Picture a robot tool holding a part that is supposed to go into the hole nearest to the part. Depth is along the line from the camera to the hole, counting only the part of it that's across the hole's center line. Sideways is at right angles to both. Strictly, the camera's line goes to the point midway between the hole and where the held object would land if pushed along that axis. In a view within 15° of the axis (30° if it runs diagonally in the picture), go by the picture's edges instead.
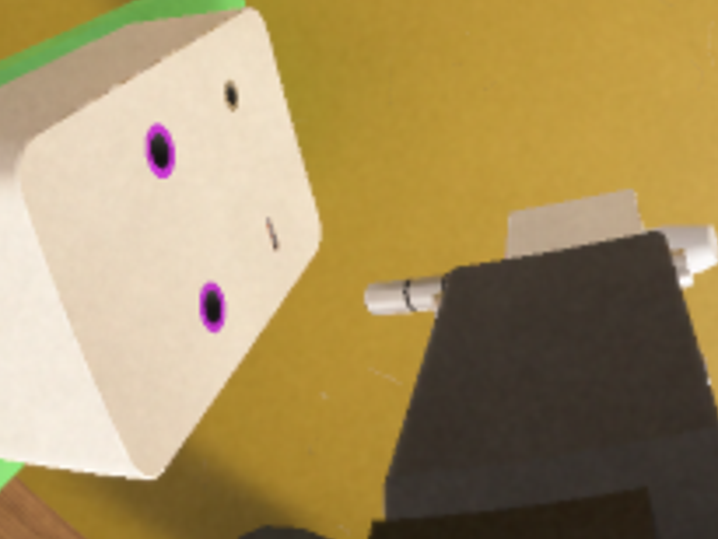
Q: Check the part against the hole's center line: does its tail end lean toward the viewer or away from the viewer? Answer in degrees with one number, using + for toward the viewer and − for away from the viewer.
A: 12
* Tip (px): (370, 299)
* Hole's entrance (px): (212, 307)
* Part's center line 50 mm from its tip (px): (629, 261)
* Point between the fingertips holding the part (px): (585, 263)
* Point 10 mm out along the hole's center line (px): (257, 306)
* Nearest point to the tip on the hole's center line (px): (369, 301)
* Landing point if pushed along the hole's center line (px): (214, 305)
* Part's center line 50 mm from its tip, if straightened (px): (642, 268)
